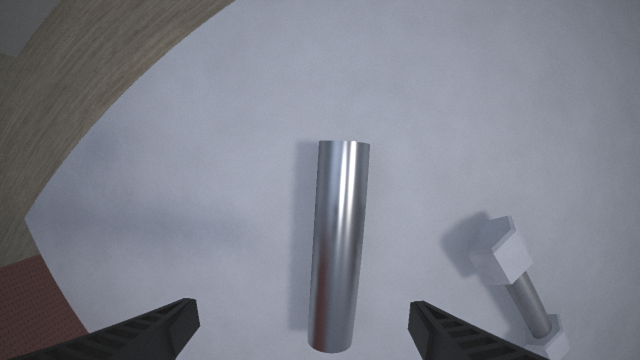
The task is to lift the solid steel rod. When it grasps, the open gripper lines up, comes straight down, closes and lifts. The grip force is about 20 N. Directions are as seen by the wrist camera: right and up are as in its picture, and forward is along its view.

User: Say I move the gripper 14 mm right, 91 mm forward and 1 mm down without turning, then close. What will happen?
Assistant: The fingers miss it, and close on air.

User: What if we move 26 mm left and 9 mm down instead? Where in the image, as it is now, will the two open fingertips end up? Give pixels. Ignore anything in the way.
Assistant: (151, 322) and (345, 338)
